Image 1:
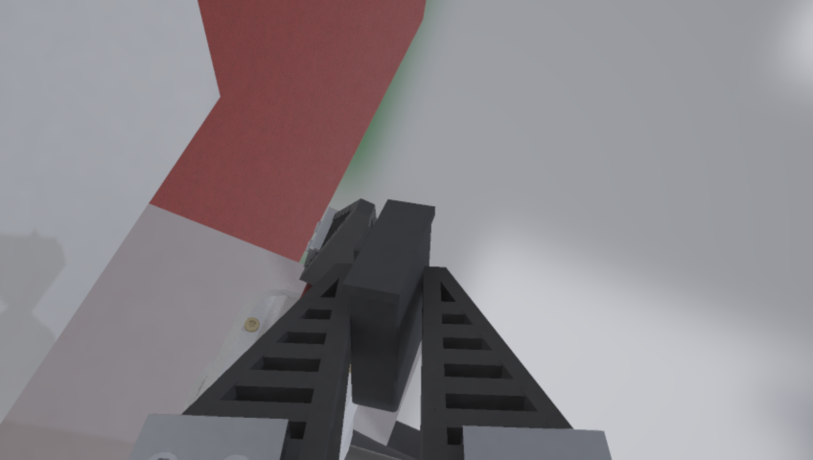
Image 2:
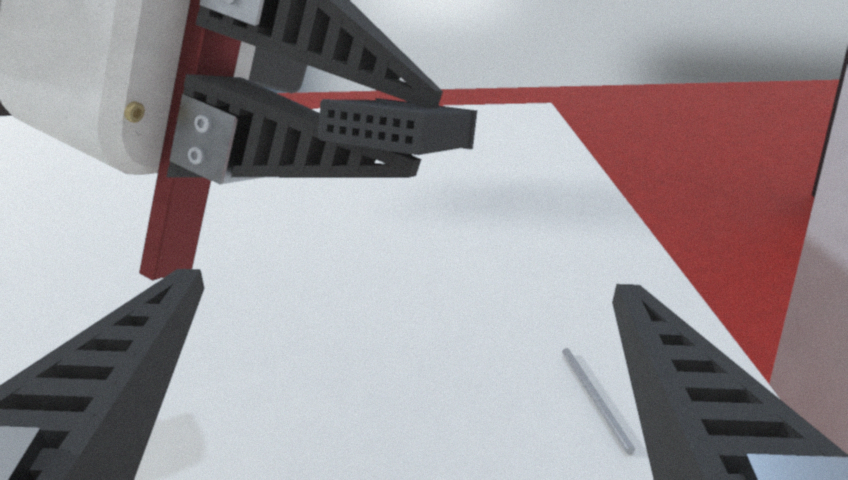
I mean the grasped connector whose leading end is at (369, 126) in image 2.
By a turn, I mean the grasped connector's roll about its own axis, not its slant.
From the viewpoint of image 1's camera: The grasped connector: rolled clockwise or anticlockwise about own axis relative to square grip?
Clockwise

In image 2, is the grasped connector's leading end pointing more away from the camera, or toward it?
Toward
